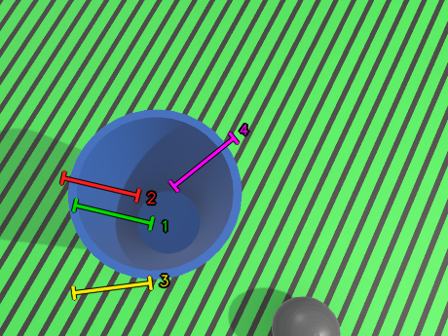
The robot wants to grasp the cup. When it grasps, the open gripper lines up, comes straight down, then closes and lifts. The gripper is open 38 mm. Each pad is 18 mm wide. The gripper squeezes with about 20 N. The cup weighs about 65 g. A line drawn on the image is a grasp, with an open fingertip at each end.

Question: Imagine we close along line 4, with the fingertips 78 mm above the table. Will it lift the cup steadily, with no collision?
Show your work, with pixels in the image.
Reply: Open fingertips: (173, 186) and (233, 138)
Way in: clear.
The fingers overlap it by 24 mm from their tips.
Width at the pads: 6 mm
Once gripped, the pads press on it about 10° from head-on.
Weight: about 65 g
Center of mass: (163, 211), 32 mm horizontally from the middle of where it's gripped
The pads can hold that.
Answer: Yes
